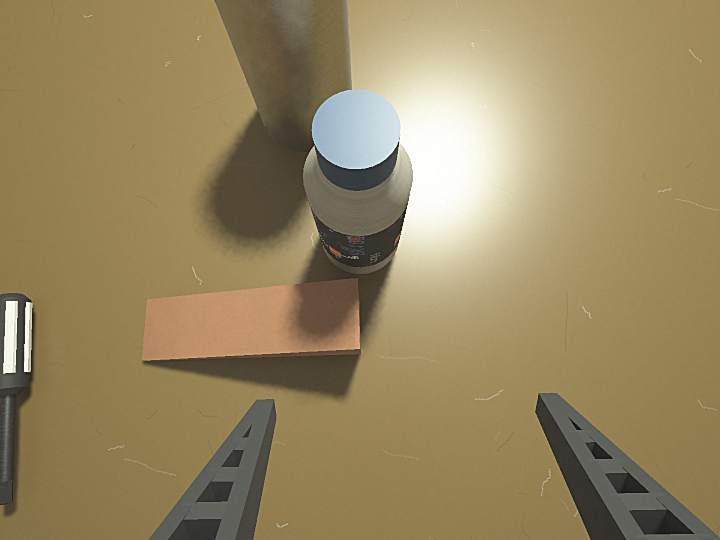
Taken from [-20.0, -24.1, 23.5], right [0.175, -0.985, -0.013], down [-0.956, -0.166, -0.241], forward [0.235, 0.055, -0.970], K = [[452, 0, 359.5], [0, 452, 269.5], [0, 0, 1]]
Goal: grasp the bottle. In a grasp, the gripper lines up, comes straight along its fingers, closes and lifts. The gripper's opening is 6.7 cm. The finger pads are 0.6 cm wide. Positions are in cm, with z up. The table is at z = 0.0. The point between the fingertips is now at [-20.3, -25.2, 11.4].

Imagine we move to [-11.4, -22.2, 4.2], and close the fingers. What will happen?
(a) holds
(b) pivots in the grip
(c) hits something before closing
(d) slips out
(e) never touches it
a
